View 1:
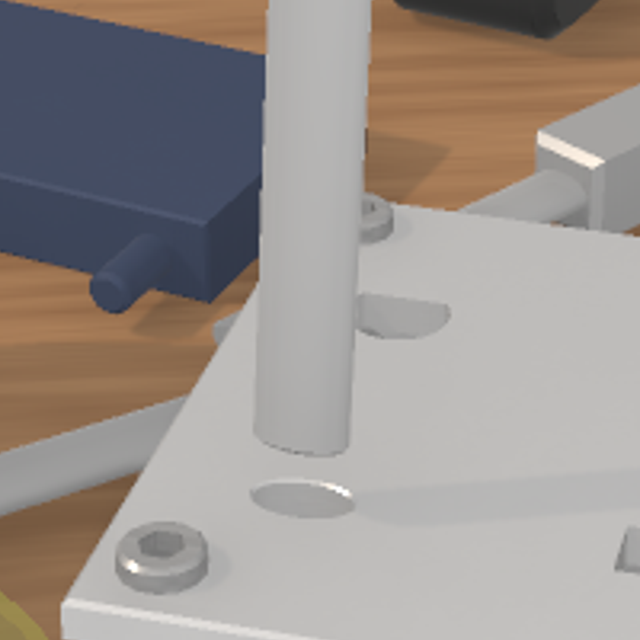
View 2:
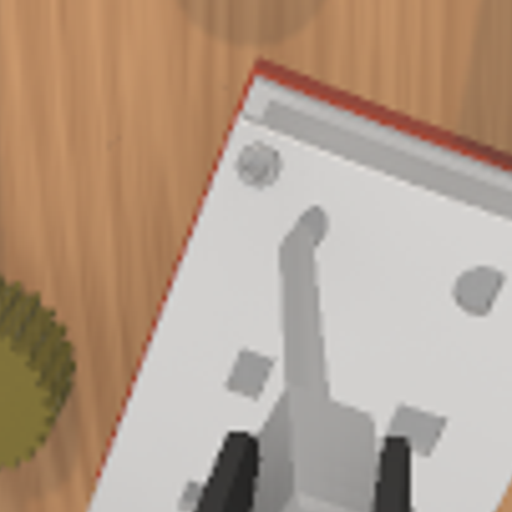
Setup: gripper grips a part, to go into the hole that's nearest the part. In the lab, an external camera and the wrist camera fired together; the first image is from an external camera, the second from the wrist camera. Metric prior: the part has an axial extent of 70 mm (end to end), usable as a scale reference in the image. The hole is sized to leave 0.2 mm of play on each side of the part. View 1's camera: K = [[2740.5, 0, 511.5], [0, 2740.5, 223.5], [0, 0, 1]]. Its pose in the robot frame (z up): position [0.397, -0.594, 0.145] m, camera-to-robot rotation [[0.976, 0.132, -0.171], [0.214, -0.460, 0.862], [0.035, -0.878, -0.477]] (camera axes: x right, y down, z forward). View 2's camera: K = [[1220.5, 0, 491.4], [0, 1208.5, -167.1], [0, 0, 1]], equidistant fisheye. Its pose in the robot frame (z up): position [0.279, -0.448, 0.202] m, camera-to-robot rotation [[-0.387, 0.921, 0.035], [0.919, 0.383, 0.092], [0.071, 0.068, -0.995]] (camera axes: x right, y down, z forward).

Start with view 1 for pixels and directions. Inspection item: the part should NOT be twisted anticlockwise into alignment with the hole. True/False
False
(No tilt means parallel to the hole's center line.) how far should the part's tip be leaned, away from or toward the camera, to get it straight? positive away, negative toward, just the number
+6.4°
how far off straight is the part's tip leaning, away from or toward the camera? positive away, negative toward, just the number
-6.4°
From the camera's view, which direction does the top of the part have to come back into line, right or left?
Left
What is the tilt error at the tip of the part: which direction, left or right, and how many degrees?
Left, 2.3°
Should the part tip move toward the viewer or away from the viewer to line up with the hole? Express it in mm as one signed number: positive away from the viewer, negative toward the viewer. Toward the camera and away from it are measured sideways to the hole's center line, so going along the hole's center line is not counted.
+2
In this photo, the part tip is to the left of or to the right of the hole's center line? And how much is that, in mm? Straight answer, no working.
0 mm
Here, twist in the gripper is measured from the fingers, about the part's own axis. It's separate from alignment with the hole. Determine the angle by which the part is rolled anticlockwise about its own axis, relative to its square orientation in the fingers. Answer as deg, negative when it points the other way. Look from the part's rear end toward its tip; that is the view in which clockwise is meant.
-29.6
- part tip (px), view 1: [300, 443]
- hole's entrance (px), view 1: [302, 498]
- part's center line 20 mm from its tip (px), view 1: [312, 183]
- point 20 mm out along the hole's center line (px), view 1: [302, 259]
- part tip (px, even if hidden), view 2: [295, 242]
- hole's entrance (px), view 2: [310, 229]
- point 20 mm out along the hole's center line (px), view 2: [300, 285]
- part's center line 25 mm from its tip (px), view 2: [301, 327]
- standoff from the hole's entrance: 6 mm
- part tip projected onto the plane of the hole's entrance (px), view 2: [299, 227]
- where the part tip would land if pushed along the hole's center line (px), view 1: [301, 511]
